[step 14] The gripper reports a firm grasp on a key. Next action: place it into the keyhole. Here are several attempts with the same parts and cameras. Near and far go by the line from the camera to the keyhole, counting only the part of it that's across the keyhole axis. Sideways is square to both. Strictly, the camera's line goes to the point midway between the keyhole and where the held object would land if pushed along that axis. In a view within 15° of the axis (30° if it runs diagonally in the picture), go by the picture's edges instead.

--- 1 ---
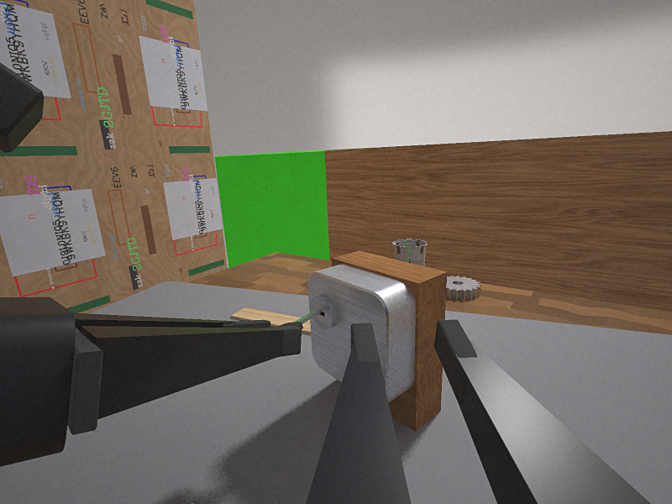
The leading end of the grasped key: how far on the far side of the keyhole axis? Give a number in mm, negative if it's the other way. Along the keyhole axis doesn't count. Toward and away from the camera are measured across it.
-1.1
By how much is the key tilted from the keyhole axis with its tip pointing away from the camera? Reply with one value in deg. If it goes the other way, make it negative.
8

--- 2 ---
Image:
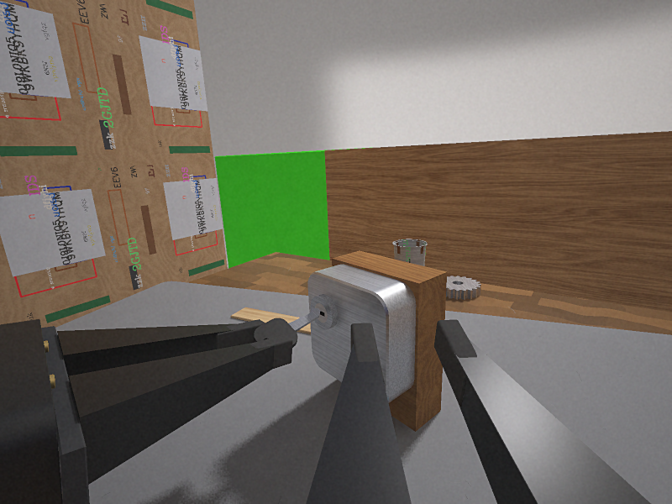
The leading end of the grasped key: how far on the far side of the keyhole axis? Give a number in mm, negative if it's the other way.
-3.6
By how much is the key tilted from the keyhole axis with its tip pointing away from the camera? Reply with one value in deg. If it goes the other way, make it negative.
-4

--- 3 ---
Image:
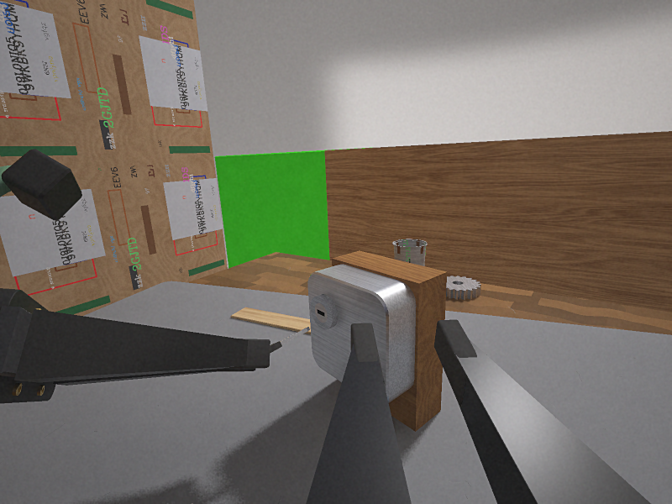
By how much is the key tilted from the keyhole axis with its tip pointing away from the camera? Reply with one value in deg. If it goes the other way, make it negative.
-5

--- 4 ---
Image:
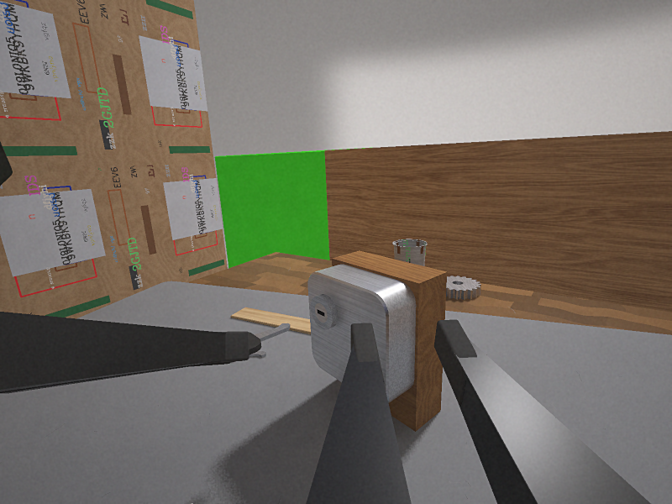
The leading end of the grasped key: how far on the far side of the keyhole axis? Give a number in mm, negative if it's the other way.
0.0
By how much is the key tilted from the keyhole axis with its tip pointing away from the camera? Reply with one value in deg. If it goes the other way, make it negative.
0

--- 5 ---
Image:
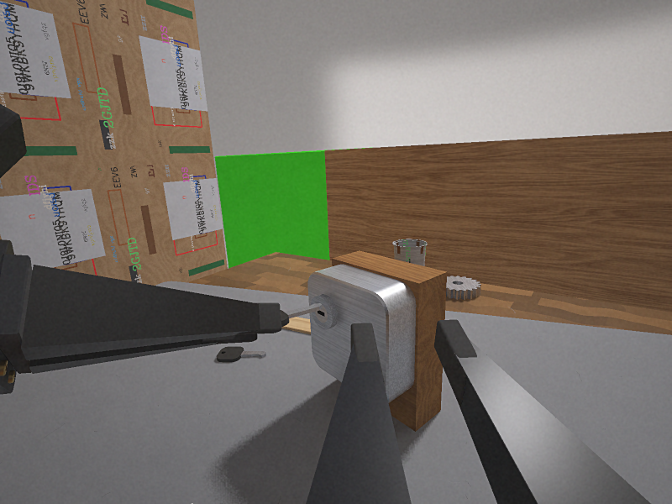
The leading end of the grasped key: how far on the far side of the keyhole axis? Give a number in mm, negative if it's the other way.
-20.0
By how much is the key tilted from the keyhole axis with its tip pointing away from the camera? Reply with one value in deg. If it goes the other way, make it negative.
-11
